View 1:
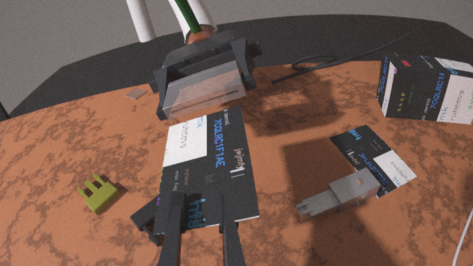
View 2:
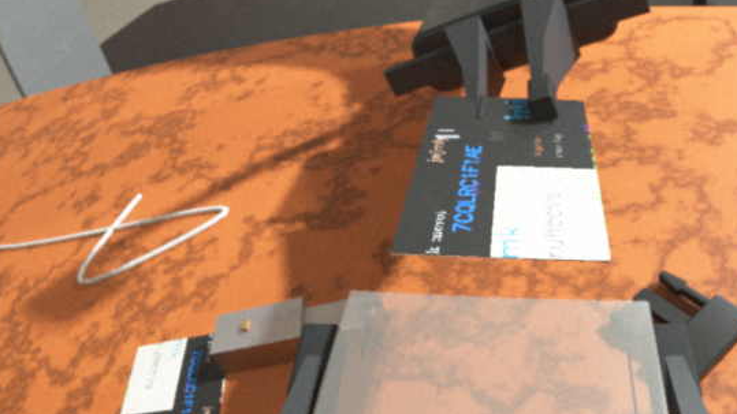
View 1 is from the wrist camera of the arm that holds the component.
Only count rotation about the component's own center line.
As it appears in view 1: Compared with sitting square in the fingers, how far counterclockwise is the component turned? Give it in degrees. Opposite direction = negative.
+22
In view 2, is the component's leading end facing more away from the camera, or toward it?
toward
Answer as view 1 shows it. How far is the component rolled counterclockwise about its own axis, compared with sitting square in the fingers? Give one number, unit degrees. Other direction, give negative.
+22
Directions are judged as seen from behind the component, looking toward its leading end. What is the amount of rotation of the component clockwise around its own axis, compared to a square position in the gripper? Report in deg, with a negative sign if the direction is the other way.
-22
